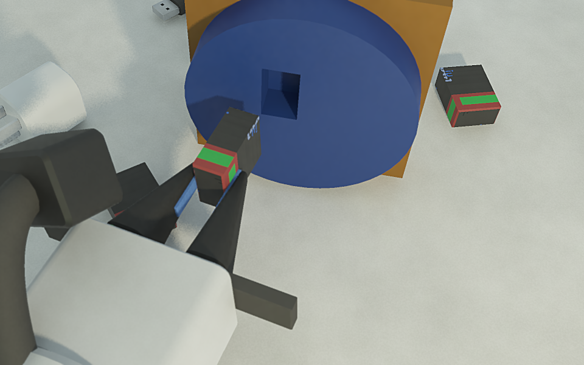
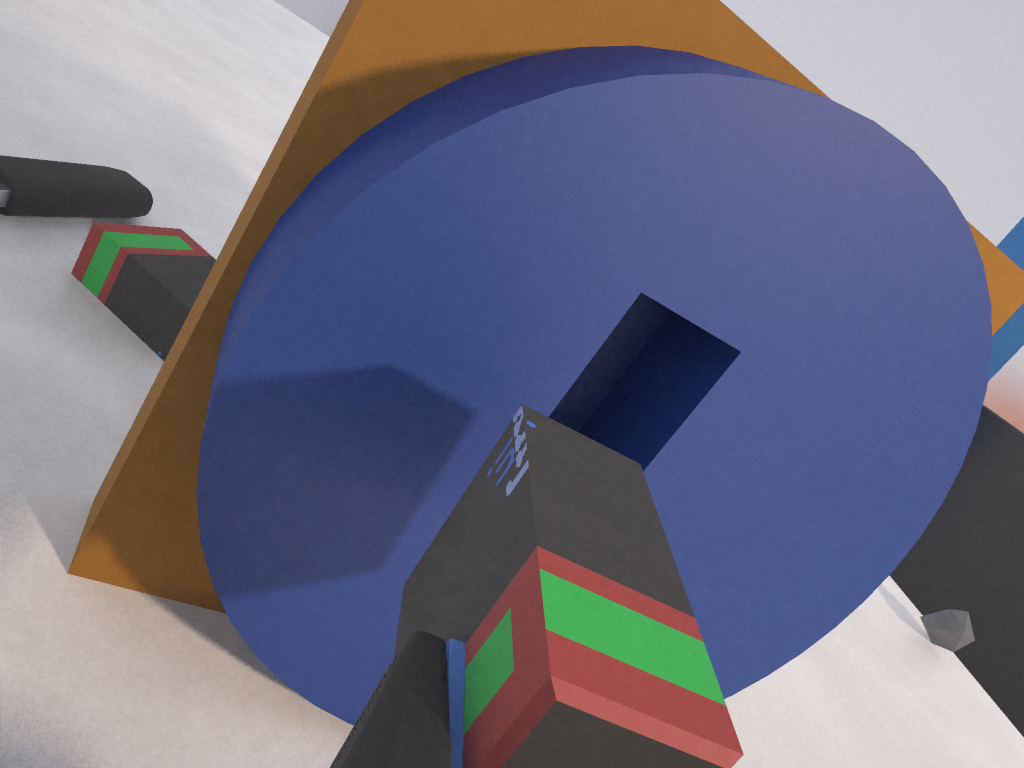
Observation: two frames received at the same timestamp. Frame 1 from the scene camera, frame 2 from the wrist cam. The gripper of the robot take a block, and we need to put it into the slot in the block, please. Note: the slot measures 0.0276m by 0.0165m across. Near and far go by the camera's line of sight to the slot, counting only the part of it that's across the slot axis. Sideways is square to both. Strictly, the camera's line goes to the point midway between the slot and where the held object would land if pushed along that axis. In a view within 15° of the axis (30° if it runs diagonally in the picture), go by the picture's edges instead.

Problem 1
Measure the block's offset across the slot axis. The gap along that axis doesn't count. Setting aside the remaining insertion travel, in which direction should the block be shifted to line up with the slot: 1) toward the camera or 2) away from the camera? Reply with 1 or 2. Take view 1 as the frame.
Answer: 1

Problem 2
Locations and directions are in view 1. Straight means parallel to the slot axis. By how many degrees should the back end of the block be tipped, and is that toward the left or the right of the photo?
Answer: 12.1°, toward the right.

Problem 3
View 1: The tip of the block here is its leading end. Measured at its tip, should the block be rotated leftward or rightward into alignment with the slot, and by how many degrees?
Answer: Leftward, 12.1°

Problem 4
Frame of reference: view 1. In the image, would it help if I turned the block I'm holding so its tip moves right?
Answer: No

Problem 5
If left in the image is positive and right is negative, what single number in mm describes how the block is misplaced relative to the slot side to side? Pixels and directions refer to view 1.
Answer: +9.8 mm

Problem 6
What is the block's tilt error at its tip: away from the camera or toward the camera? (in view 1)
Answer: The tip is off by 3.3° toward the camera.

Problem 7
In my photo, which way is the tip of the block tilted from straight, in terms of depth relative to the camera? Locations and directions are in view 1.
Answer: Toward the camera

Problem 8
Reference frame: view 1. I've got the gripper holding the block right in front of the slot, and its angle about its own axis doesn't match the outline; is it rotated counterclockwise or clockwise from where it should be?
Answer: It's rotated 3.0° counterclockwise from where it should be.

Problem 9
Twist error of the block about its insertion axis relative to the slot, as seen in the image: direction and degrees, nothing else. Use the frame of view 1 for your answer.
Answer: counterclockwise 3.0°

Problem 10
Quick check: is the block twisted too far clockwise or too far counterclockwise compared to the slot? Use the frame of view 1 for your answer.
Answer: counterclockwise
